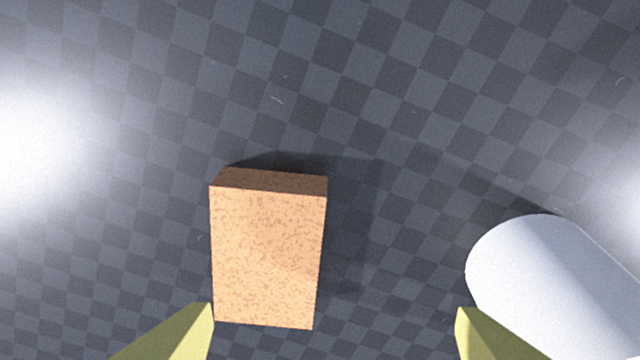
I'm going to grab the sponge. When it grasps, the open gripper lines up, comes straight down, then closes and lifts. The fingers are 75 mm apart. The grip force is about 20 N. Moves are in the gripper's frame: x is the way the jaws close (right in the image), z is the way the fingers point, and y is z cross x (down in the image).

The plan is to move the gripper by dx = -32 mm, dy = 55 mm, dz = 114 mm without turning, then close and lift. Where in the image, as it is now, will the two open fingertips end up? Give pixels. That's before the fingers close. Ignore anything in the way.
(226, 245) and (340, 246)

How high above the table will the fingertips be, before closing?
9 mm

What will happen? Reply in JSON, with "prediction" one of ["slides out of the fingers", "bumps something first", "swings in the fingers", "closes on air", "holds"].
{"prediction": "bumps something first"}

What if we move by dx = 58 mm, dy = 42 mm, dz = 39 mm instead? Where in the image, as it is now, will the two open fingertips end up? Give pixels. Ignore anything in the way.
(377, 321) and (548, 324)

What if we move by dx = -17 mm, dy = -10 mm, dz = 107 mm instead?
(235, 157) and (369, 157)

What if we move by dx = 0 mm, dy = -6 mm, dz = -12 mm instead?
(195, 330) and (473, 336)

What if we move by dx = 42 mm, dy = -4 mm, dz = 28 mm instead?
(344, 250) and (551, 253)

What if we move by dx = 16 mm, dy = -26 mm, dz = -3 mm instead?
(254, 249) and (536, 253)

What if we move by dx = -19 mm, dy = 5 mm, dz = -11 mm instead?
(140, 353) and (398, 358)
